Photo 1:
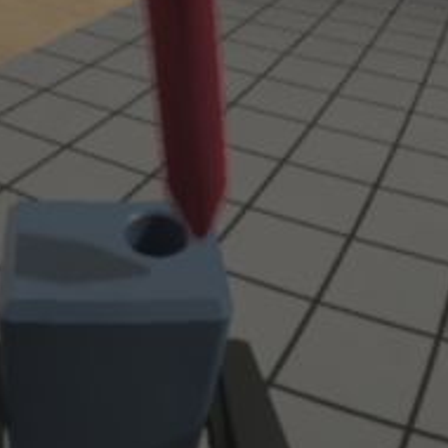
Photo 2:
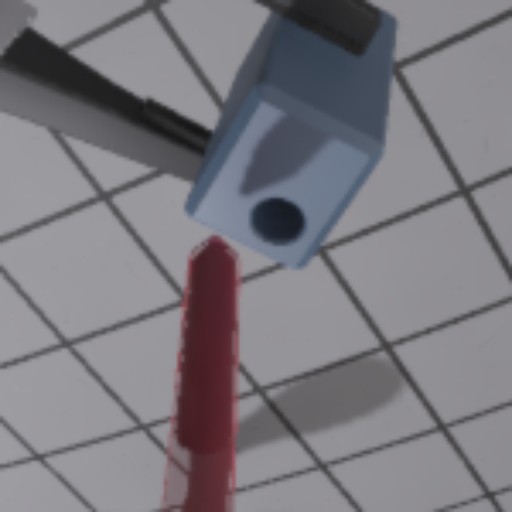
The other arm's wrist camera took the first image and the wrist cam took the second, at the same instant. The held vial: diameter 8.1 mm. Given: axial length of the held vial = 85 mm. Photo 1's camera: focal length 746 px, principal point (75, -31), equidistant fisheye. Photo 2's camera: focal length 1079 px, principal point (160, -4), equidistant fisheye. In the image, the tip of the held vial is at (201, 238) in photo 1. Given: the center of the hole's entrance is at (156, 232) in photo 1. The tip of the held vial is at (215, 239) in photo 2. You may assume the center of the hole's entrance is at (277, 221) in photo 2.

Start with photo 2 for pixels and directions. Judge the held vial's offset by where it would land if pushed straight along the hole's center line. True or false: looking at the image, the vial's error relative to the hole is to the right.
False
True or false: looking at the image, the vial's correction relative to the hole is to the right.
True
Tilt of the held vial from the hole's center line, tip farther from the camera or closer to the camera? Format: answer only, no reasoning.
Farther
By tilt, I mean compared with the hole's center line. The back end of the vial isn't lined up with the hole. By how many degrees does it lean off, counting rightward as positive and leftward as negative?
+8.0°
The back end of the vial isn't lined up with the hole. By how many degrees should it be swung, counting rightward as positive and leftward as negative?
-8.0°
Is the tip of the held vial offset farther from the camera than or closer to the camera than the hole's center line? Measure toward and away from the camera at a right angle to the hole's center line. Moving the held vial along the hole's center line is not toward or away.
Farther
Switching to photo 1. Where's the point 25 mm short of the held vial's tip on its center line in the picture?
(185, 55)
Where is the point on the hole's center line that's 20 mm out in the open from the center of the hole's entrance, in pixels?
(169, 112)
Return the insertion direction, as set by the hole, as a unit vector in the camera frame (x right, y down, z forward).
[-0.02, 0.92, 0.38]
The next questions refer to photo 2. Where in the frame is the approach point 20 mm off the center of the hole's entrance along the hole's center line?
(257, 297)
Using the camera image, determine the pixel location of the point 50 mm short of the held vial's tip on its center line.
(202, 447)
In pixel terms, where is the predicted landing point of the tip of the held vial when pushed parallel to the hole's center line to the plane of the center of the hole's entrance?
(223, 217)
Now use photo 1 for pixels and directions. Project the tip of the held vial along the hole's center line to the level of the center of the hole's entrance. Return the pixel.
(195, 273)
